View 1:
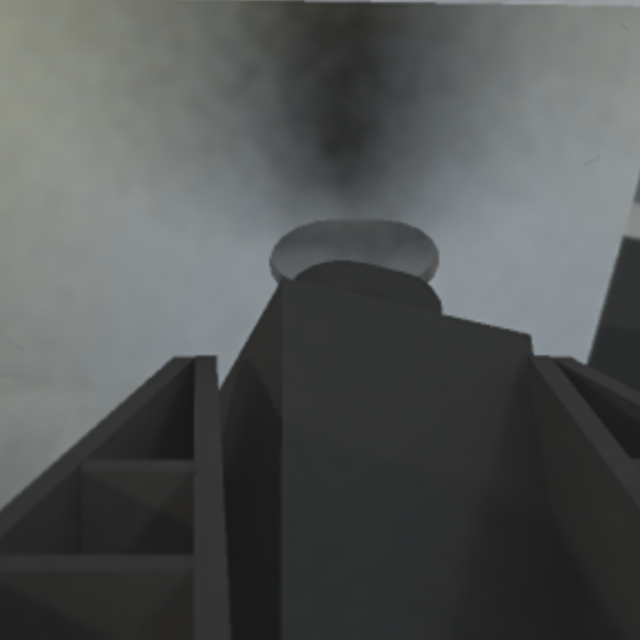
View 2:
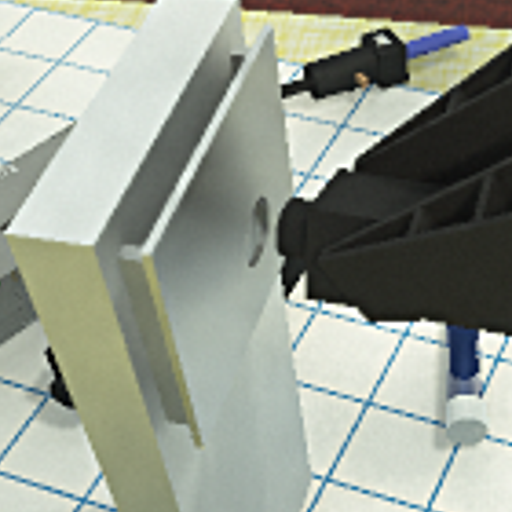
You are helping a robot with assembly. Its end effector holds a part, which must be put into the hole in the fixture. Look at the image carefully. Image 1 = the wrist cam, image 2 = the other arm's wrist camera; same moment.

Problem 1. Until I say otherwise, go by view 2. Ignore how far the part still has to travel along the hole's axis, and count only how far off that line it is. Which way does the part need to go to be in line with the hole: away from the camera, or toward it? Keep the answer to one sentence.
It needs to go away from the camera.

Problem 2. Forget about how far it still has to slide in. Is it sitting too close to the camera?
Yes

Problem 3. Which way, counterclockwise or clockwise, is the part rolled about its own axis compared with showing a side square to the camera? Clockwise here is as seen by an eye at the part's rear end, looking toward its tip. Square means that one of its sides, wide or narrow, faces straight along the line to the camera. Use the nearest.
counterclockwise

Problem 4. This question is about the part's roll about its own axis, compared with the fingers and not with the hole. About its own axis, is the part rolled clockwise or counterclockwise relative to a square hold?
clockwise

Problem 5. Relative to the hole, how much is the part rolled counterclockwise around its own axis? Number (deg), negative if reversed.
-17

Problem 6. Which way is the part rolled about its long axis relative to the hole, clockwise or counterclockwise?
clockwise

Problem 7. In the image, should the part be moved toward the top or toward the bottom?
Bottom

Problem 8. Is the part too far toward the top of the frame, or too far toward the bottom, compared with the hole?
Too far toward the top
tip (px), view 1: [362, 300]
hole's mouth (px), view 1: [354, 262]
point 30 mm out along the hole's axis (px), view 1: [378, 590]
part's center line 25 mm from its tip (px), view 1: [374, 589]
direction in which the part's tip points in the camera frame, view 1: [0.02, -0.70, 0.72]
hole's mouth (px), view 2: [257, 232]
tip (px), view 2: [286, 226]
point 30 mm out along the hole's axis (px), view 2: [414, 253]
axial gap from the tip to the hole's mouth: 5.8 mm
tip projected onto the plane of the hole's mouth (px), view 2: [256, 222]
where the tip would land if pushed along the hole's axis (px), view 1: [358, 245]
